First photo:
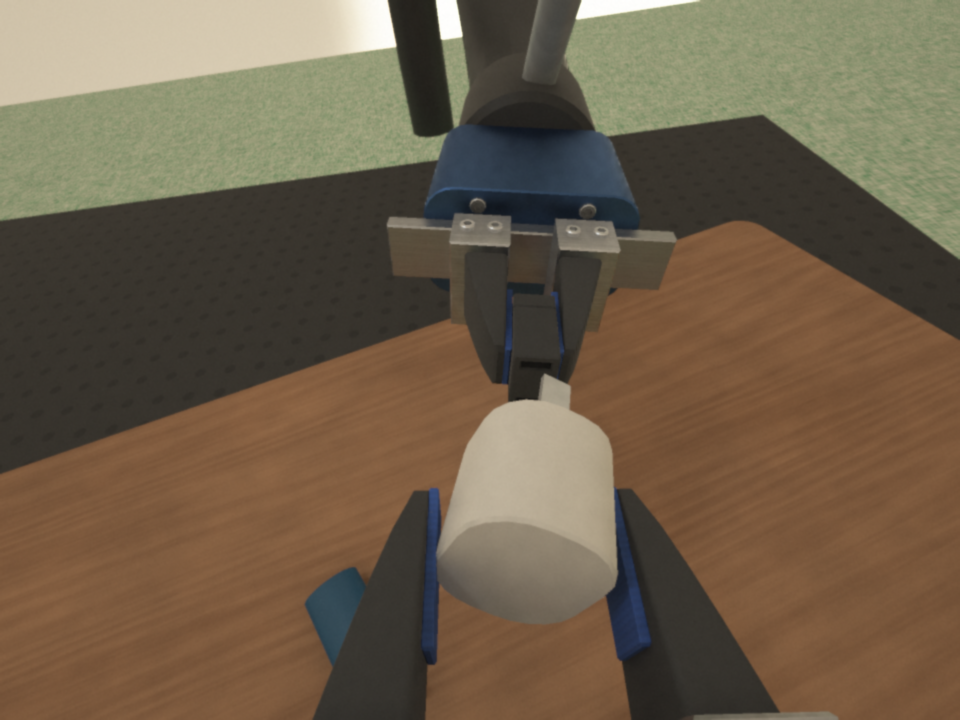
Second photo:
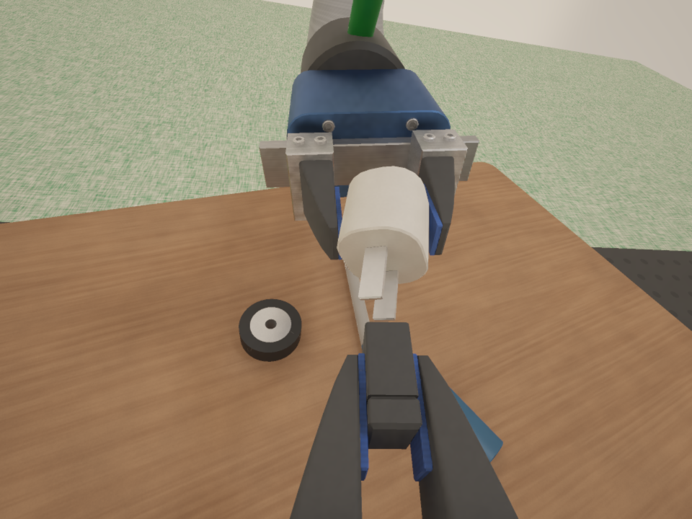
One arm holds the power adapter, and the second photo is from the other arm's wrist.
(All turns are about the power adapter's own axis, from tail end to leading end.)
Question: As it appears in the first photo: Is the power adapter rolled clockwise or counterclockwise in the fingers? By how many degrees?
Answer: clockwise, 22°

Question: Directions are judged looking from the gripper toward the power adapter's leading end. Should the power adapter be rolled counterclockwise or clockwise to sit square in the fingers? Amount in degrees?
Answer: counterclockwise, 22°

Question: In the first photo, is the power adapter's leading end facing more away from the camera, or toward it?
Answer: away

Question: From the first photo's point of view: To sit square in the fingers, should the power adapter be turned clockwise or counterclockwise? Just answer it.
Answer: counterclockwise

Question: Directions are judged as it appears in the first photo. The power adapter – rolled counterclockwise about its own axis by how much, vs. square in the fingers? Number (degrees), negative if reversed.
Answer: -22
